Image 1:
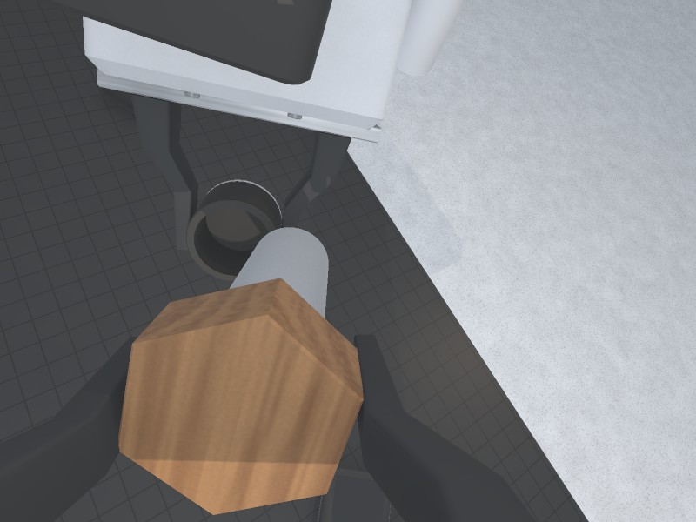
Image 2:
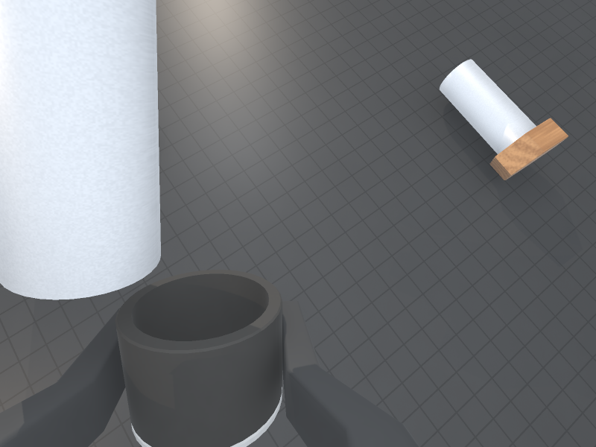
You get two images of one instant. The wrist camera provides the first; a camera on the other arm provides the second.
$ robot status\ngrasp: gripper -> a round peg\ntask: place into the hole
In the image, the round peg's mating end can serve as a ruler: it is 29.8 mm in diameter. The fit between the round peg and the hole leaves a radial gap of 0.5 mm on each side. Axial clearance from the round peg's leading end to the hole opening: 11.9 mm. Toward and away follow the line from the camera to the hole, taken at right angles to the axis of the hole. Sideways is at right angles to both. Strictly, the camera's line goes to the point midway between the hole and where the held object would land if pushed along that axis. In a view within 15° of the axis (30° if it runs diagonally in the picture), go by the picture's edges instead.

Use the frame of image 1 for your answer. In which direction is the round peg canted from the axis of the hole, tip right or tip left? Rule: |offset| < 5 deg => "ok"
right

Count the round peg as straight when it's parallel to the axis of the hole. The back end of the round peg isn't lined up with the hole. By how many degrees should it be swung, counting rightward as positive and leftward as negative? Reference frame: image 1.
+7°

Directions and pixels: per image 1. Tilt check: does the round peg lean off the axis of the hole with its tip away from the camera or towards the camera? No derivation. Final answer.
away
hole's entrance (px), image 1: (233,243)
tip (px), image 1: (290,263)
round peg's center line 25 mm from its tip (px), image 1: (282,289)
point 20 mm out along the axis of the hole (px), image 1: (225,267)
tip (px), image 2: (86,258)
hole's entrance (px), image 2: (203,301)
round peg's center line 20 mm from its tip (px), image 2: (76,168)
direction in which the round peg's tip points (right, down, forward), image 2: [-0.14, 0.91, 0.39]
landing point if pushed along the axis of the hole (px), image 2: (95,307)
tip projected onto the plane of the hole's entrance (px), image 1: (291,250)
